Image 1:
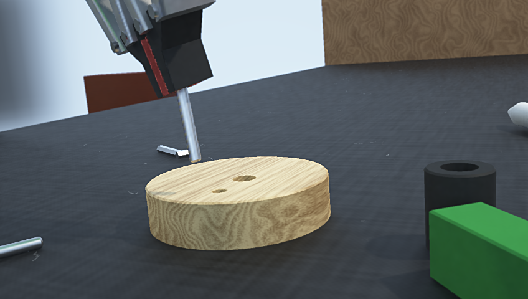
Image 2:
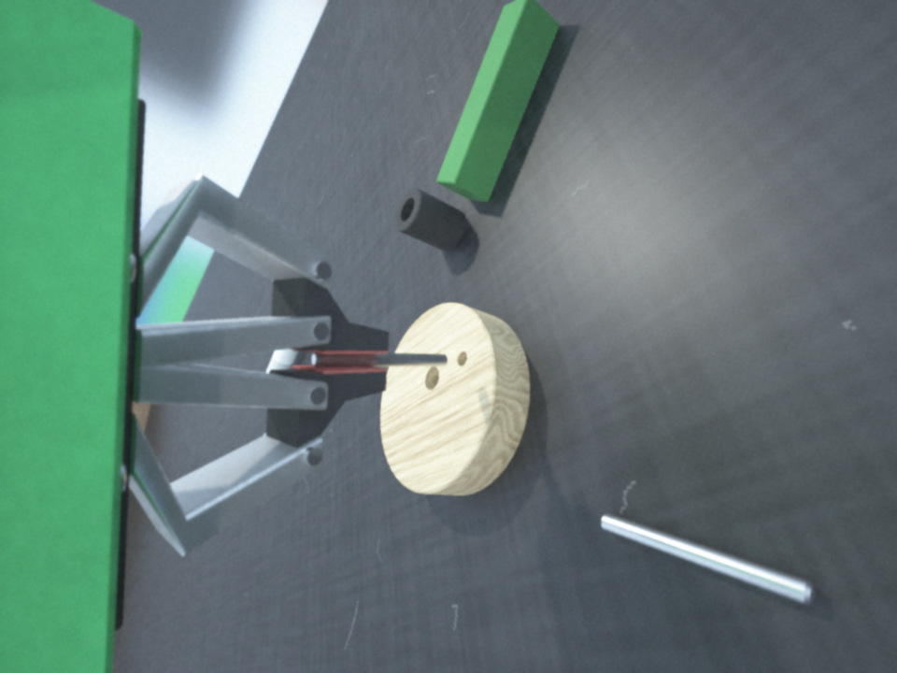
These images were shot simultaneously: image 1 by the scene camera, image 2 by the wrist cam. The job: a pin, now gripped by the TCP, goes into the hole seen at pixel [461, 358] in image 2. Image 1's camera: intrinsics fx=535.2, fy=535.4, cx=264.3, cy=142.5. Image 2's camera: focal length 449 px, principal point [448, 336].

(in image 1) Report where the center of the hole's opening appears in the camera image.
[219, 190]

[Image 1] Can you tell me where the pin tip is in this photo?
[196, 161]

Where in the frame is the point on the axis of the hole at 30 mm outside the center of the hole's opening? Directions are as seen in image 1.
[211, 110]

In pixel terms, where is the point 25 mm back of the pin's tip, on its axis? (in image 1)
[182, 94]

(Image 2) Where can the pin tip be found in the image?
[445, 360]

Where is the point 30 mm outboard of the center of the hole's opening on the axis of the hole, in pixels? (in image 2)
[391, 339]

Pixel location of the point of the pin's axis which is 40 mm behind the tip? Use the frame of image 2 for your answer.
[332, 359]

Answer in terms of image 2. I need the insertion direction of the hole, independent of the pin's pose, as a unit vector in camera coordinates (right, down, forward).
[0.78, 0.24, 0.57]

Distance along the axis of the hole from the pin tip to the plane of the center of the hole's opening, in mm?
11.9 mm

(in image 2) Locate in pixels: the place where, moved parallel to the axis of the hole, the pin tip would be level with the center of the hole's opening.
[472, 367]

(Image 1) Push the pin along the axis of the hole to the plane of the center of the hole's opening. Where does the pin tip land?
[199, 193]

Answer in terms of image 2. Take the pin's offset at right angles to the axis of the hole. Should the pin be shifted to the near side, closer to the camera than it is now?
No

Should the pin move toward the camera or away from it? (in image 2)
away

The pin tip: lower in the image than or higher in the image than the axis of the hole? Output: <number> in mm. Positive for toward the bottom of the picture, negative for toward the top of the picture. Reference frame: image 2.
2.0

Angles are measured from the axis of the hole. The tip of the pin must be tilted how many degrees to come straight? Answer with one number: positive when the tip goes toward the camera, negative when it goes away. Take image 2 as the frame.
+2°

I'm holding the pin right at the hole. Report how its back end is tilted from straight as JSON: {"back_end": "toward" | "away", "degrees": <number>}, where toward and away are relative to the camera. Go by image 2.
{"back_end": "toward", "degrees": 2}

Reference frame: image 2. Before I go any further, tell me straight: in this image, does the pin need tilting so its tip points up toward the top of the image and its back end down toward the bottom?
No
